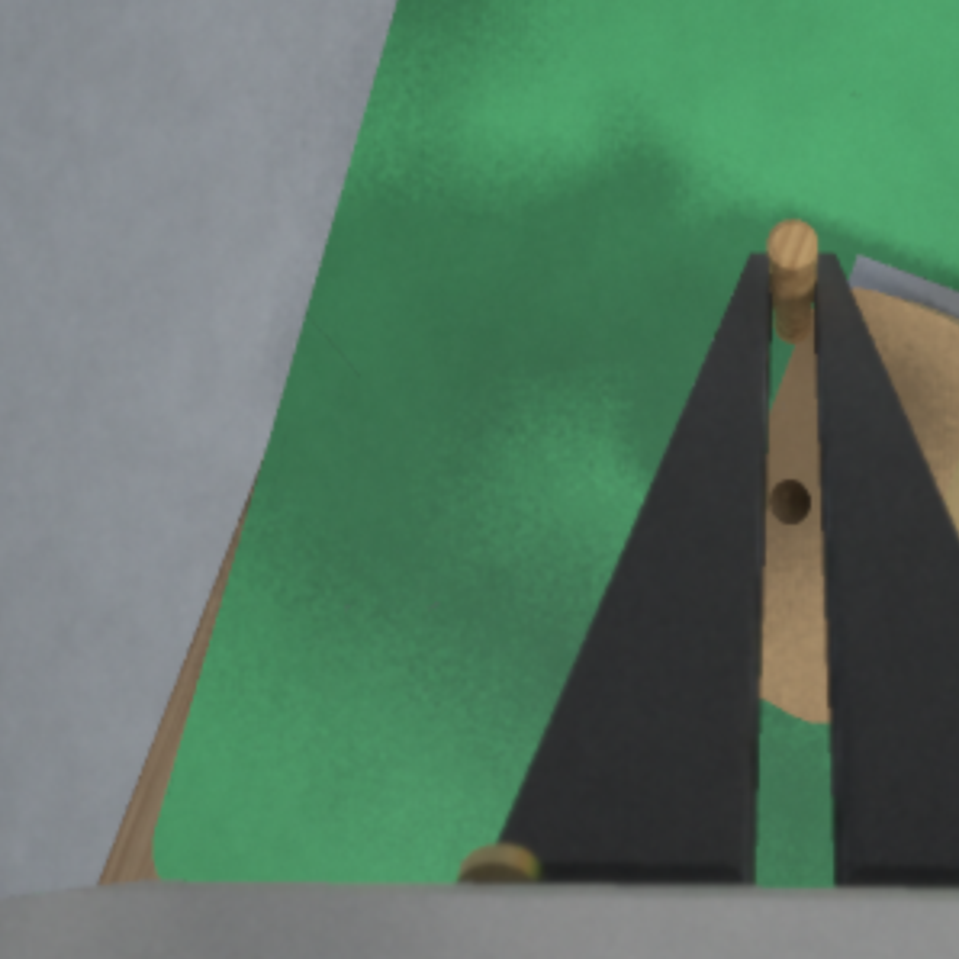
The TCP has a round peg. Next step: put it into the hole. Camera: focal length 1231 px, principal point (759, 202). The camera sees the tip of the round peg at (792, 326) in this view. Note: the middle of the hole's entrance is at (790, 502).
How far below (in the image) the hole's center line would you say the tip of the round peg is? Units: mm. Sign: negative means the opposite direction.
-30
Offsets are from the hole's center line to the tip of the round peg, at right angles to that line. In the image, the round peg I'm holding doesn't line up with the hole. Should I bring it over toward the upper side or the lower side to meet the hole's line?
lower
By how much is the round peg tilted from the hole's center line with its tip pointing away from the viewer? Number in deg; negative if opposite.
21
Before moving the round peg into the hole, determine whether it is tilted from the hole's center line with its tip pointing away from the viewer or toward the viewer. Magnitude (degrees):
21° away
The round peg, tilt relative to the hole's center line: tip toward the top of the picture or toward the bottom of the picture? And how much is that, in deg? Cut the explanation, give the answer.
6° down
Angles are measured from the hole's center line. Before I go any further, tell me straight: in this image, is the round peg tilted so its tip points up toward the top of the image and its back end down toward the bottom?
No
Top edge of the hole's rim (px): (789, 479)
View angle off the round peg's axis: 10°
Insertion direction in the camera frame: [0.38, 0.15, 0.91]
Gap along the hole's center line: 2 mm
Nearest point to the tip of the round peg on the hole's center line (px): (785, 502)
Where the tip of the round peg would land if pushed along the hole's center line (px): (797, 326)
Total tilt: 22°
